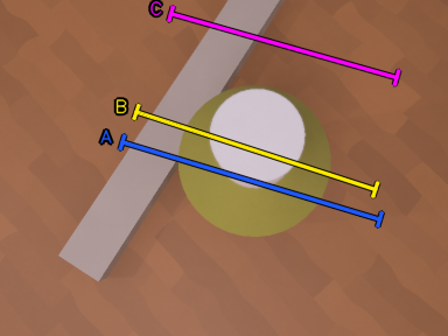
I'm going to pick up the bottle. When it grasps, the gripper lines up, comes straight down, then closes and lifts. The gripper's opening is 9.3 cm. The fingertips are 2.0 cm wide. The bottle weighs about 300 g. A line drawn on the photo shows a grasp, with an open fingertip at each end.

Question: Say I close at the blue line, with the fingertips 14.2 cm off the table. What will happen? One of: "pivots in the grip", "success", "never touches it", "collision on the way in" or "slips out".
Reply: success
